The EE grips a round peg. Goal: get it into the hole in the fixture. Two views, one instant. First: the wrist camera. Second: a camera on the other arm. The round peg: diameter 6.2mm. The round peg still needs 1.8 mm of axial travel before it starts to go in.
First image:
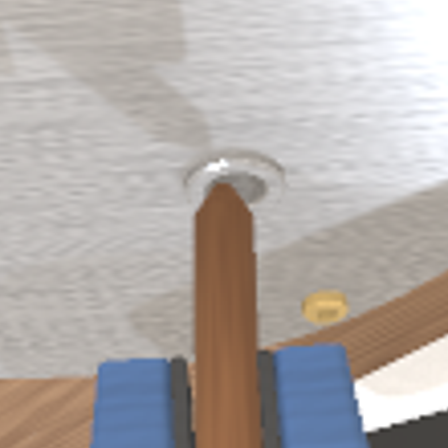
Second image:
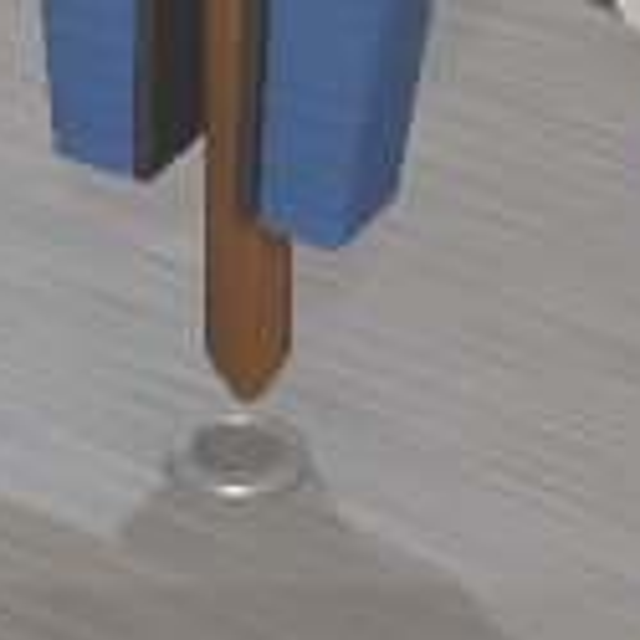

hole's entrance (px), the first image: (235, 191)
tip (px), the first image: (222, 188)
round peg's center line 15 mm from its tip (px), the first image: (225, 319)
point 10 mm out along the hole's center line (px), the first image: (242, 275)
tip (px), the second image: (248, 393)
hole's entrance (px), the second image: (236, 445)
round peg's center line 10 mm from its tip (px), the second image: (248, 274)
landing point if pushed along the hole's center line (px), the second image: (247, 414)
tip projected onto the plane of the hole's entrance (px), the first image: (221, 173)

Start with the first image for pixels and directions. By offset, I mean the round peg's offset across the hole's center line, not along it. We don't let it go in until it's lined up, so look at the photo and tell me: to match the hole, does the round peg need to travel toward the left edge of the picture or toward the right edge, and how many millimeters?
Toward the right edge, 1 mm

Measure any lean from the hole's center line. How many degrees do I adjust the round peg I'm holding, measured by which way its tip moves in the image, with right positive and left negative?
-2.5°

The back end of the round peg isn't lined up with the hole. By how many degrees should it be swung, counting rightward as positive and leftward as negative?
+2.5°

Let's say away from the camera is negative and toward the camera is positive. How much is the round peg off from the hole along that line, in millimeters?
+4 mm

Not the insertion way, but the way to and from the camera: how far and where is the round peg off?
4 mm too close to the camera

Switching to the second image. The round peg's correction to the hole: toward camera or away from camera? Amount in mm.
Toward camera, 4 mm.

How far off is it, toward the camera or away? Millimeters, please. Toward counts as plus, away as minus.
-4 mm
